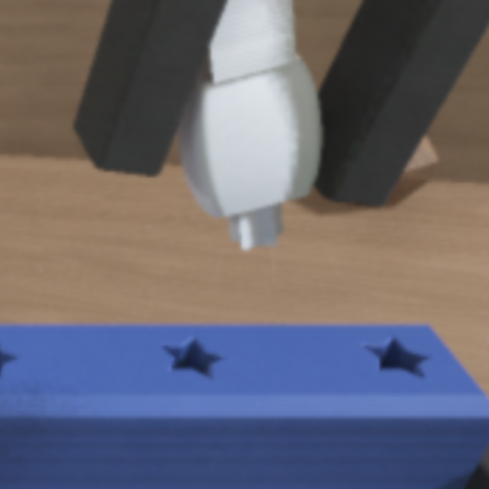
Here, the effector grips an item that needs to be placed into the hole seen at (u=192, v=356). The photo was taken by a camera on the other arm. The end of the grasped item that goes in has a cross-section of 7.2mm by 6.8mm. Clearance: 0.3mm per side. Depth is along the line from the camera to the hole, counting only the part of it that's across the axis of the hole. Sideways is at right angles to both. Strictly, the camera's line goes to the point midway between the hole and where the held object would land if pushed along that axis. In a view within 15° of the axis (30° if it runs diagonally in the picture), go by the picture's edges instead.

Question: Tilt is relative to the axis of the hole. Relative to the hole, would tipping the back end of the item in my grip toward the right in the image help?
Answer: Yes
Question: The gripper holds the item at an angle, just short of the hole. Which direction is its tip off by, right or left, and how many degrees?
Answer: Right, 18 degrees
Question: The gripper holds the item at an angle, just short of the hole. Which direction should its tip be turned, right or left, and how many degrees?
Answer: Left, 18 degrees
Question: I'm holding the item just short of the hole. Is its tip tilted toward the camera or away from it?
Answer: Toward the camera.
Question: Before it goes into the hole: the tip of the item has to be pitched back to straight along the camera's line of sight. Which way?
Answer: Away from the lens
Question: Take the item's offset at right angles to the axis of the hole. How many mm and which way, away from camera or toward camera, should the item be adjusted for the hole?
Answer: 16.7 mm toward the camera.
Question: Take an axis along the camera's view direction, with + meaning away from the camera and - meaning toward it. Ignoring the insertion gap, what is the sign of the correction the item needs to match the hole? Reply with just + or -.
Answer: -
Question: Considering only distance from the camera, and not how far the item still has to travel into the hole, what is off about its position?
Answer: It is too far from the camera
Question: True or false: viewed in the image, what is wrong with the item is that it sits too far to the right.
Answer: True
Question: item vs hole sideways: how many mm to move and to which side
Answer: 4.5 mm, left
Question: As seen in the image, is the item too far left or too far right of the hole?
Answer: Too far right
